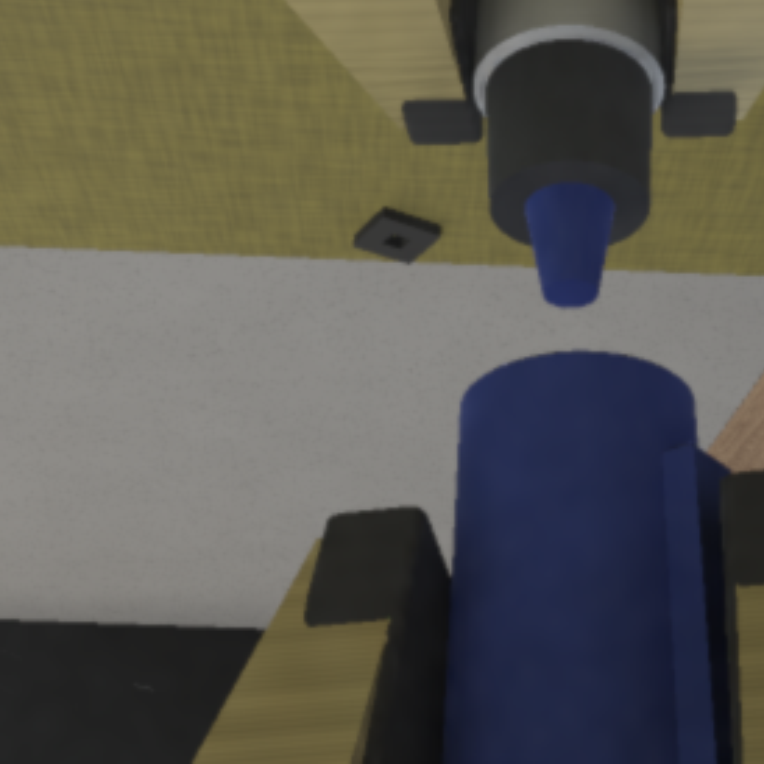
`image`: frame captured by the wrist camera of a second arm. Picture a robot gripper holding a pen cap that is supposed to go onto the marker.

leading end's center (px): (577, 405)
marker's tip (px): (570, 294)
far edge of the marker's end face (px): (570, 308)
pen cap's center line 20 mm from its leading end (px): (581, 679)
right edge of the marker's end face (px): (598, 293)
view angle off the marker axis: 59 degrees
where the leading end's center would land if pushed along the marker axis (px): (576, 306)
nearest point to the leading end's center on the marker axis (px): (571, 394)

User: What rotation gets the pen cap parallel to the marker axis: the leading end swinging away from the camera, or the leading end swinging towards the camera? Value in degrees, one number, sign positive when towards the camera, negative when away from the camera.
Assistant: 0

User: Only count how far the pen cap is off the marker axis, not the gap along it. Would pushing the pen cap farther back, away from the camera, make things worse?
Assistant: Yes

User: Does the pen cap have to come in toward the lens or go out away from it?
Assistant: in

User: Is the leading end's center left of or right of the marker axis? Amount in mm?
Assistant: right, 1 mm
